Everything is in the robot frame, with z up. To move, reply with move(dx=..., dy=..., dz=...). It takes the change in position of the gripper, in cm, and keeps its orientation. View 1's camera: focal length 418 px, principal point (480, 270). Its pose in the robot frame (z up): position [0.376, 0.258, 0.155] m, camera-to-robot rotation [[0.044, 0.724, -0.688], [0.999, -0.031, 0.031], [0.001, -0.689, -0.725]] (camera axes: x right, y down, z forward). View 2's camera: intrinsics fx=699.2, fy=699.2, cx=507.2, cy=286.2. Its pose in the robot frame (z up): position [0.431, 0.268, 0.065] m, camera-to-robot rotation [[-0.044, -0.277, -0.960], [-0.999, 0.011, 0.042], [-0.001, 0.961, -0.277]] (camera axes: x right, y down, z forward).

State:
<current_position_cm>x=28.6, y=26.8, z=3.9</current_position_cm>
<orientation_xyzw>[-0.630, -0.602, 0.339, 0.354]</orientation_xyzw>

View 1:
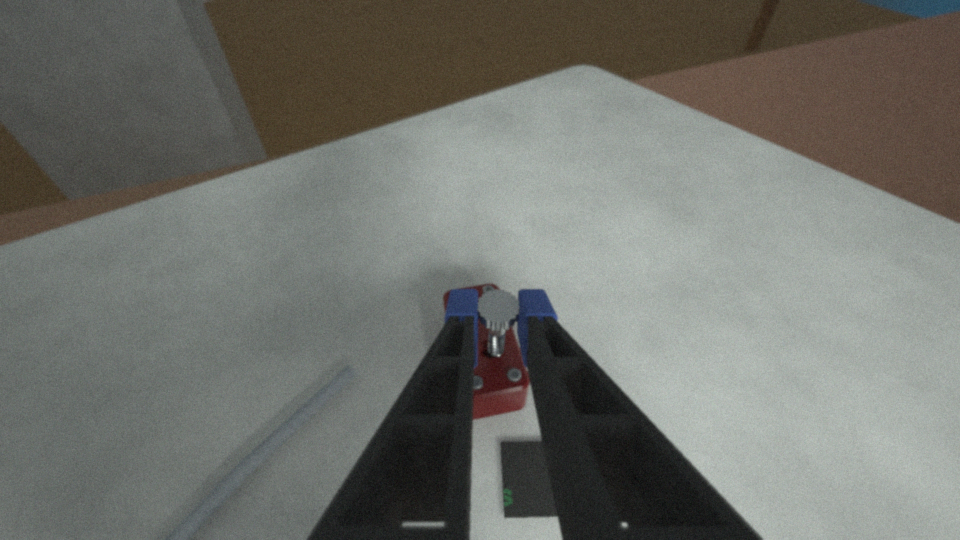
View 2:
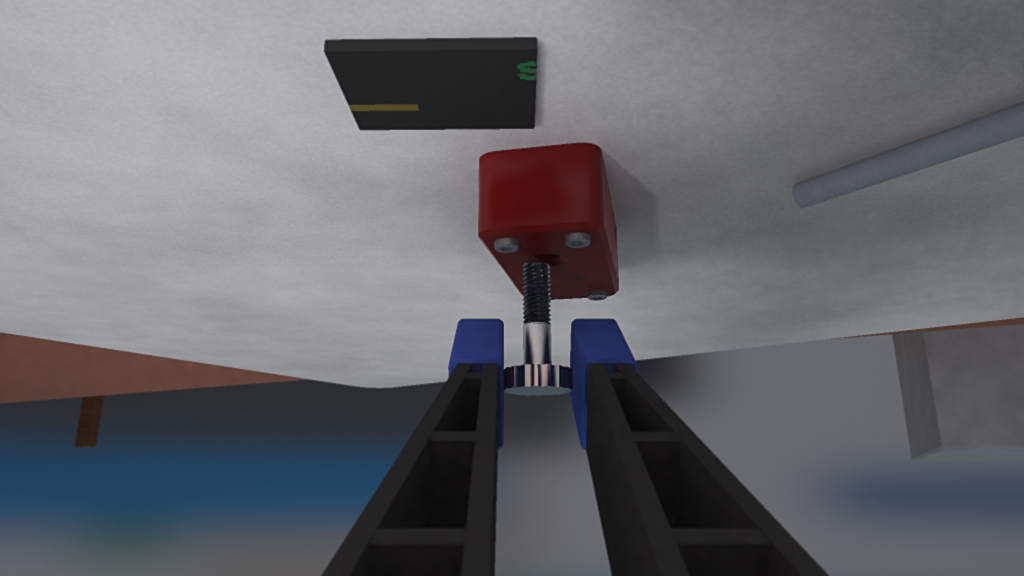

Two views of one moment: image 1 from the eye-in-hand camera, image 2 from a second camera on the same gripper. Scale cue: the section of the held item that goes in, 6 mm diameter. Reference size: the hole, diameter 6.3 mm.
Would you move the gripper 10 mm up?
move(dx=0.0, dy=0.0, dz=1.0)
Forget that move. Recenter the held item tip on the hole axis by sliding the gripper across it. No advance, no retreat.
move(dx=-0.2, dy=-0.2, dz=0.0)
